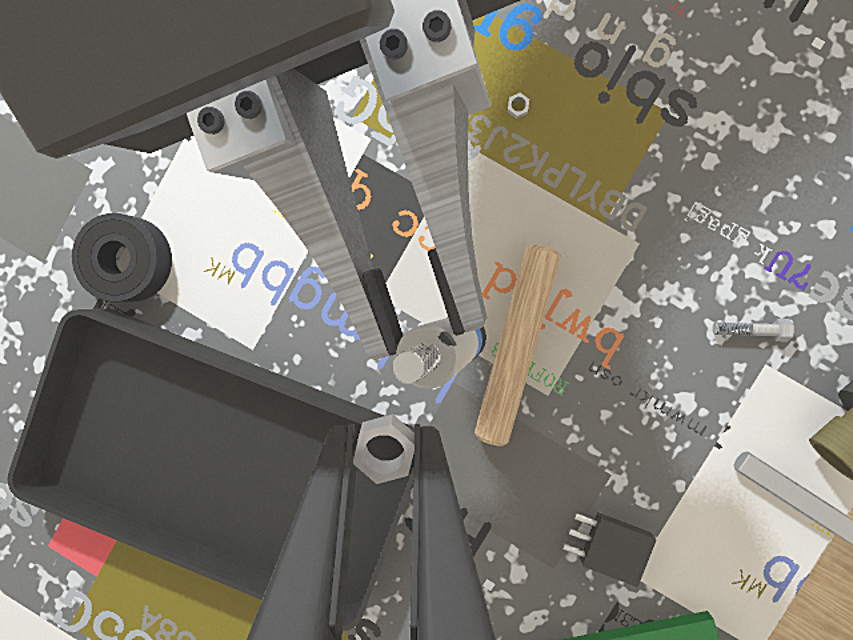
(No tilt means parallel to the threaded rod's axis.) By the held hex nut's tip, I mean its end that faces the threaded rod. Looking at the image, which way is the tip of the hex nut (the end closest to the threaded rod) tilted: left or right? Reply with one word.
left

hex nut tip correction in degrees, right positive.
11.5

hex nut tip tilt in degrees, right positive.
-11.5

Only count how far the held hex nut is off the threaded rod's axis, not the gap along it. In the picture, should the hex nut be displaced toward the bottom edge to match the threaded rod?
No

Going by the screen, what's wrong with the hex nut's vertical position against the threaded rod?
It's low

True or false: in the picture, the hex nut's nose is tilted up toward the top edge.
True

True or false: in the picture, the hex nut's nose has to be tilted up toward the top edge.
False

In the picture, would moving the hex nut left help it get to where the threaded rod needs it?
No

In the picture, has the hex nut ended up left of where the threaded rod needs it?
Yes
